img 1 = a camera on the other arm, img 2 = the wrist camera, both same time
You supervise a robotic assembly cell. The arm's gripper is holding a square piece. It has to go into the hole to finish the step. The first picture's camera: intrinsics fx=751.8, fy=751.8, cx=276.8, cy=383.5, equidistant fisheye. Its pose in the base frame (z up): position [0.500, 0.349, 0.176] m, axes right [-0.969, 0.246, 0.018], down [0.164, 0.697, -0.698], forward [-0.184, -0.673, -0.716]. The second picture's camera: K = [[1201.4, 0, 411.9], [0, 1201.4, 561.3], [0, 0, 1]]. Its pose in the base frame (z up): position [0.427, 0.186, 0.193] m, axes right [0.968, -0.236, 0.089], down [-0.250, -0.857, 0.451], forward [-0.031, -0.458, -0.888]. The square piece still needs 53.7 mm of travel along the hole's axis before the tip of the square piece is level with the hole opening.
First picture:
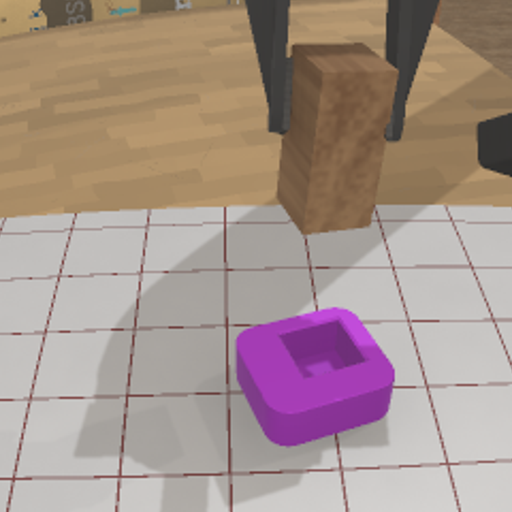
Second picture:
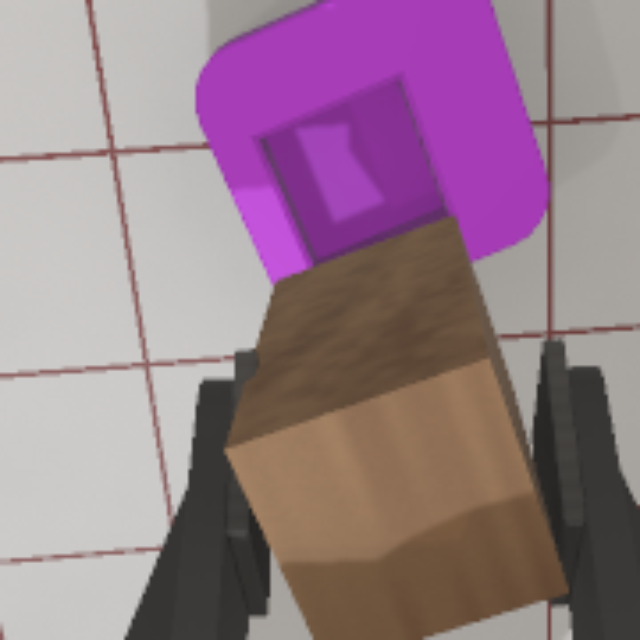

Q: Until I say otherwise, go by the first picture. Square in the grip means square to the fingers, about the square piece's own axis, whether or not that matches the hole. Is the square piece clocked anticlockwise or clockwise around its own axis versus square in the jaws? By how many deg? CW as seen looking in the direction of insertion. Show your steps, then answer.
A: Across its leading end, its midline runs from x=288, y=215 to x=354, y=208
Square in the fingers, that would run from x=286, y=209 to x=357, y=214
So it's rolled about 18° anticlockwise
Final answer: 18° anticlockwise

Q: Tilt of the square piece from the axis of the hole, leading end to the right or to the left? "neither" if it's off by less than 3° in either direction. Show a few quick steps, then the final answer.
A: Leading end at x=322, y=211
50 mm back along its center line: x=341, y=78
If it were straight, that would be at x=330, y=79
The difference has a component of 10.6 px to the right
At about 3.2 px/mm, that's 10.6 / 3.2 = 3.3 mm
Its rear end leans asin(3.3 / 50) = 4° that way, so its leading end points to the left
Final answer: Left

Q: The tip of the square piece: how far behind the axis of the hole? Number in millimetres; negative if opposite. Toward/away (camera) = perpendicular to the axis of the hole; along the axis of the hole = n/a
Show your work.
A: Leading end at x=322, y=211, hole at x=322, y=346
Gap along the axis ≈ 53.7 mm
Pushed straight in, it lands at x=314, y=326
Its miss has a component of 18.5 px away from the viewer
Scale that way ≈ 1.72 px/mm
Offset = 18.5 / 1.72 = 10.8 mm
Final answer: 10.8

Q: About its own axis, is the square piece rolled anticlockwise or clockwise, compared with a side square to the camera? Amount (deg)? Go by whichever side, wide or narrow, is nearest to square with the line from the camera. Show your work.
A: Across its leading end, its midline runs from x=288, y=215 to x=354, y=208
Square to the camera, that would run from x=286, y=206 to x=358, y=217
So it's rolled about 27° anticlockwise
Final answer: 27° anticlockwise
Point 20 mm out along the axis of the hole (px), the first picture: x=325, y=305
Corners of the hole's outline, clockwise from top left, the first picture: x=278, y=333, x=338, y=318, x=366, y=359, x=305, y=376
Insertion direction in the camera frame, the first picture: [-0.02, 0.70, 0.72]
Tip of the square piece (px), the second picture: x=397, y=335
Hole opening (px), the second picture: x=358, y=183
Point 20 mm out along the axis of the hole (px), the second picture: x=364, y=205
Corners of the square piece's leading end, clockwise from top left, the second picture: x=275, y=280, x=455, y=214, x=513, y=387, x=344, y=445
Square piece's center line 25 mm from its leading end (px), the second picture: x=399, y=400
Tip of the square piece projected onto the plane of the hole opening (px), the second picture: x=373, y=248
